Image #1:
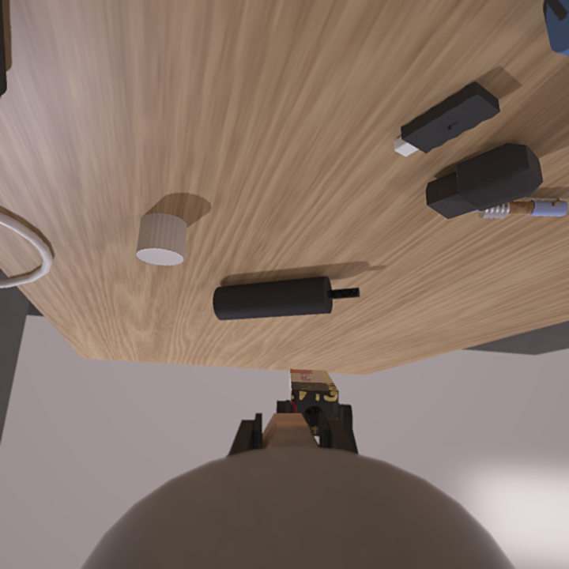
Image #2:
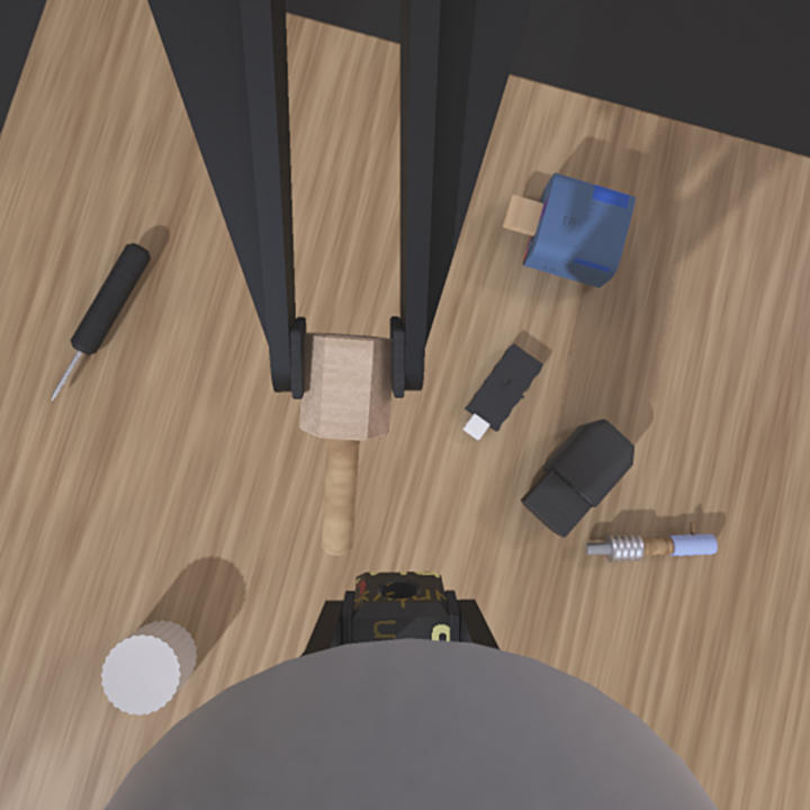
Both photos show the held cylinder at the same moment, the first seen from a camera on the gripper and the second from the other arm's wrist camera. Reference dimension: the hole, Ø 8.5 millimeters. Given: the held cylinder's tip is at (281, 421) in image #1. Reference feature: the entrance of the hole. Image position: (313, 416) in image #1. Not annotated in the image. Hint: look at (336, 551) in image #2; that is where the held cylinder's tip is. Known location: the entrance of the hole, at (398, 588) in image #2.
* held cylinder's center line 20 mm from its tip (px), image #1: (285, 432)
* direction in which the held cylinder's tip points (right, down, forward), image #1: [-0.08, 0.09, 0.99]
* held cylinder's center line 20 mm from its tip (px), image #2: (342, 461)
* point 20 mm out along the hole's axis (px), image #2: (398, 501)
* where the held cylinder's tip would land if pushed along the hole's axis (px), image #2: (337, 589)
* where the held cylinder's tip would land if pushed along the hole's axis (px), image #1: (281, 415)
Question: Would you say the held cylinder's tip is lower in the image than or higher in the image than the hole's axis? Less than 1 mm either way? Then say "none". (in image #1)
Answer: none
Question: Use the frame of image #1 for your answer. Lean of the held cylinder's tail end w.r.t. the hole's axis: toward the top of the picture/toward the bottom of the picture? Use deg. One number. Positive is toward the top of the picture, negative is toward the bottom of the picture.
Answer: 3
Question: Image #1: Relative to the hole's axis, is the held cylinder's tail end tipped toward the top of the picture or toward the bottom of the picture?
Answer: up
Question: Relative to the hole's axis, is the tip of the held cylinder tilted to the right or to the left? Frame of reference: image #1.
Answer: left
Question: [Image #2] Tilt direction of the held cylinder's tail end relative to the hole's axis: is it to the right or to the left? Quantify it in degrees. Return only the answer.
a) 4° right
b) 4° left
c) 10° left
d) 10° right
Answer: a
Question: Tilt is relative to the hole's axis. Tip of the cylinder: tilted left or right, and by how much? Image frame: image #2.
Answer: Left by 4°
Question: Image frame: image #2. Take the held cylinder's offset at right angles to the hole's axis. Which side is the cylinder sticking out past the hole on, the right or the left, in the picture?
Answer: left
